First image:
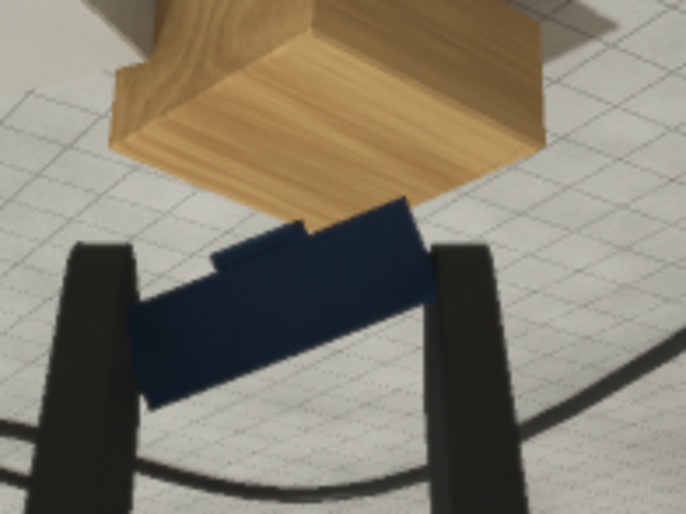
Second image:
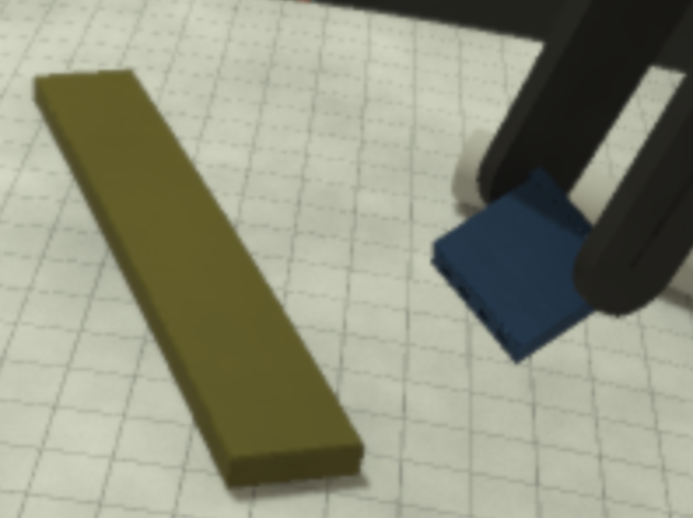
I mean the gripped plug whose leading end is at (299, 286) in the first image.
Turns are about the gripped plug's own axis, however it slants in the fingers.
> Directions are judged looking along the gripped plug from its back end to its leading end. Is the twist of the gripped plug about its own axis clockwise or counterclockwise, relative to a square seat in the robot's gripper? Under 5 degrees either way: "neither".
counterclockwise

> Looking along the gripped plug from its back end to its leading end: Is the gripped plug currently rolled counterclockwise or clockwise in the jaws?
counterclockwise
